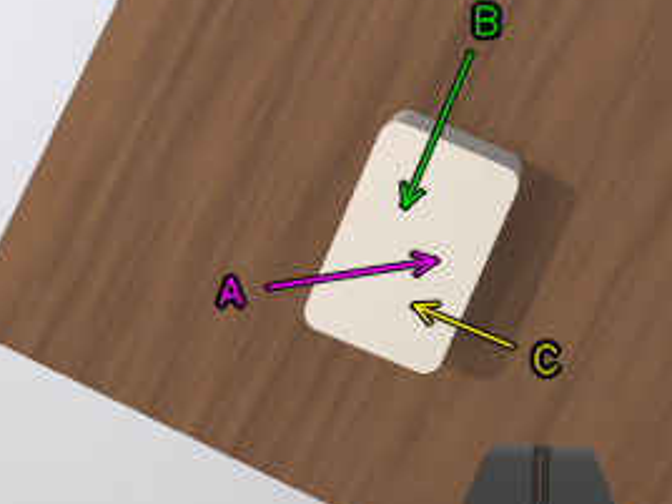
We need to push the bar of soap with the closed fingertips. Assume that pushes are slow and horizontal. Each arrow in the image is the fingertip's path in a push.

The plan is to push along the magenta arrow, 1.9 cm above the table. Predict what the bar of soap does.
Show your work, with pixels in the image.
The push goes from (267, 287) to (434, 260).
In the image, it goes mostly right.
The center of mass is at (416, 238). Projected to the push's height, it's at (412, 244).
The push's line passes below the center of mass.
Pushing right, below the center of mass, turns it counterclockwise.
Answer: It slides, and turns counterclockwise by about 35° (seen from above).
